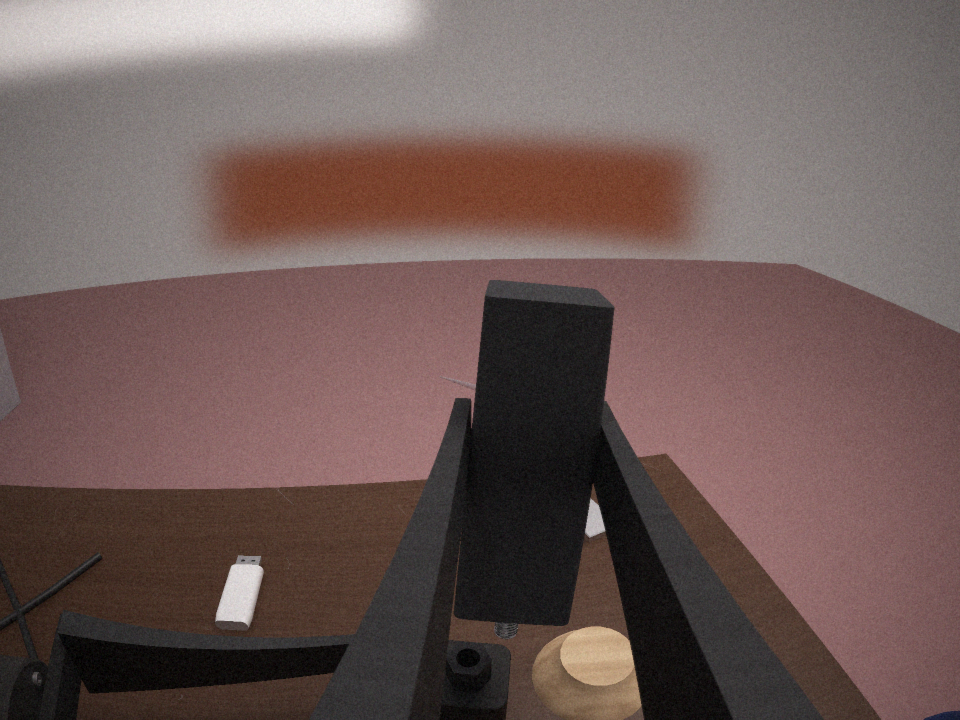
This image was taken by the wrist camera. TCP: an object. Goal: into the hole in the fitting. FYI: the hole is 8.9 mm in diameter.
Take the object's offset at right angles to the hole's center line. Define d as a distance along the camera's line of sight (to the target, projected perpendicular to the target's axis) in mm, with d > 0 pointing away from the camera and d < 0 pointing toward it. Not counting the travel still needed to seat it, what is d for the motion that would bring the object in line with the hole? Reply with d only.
3.8
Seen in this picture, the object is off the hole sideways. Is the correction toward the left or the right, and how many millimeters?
Toward the left, 12.7 mm
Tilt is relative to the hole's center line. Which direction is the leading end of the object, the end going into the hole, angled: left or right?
left
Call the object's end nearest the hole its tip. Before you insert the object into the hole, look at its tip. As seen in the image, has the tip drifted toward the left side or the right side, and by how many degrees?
The left side, 3 degrees
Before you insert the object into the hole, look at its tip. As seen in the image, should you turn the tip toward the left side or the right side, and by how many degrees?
The right side, 3 degrees
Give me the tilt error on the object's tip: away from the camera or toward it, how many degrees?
Toward the camera, 6°
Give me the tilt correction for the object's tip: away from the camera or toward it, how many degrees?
Away from the camera, 6°
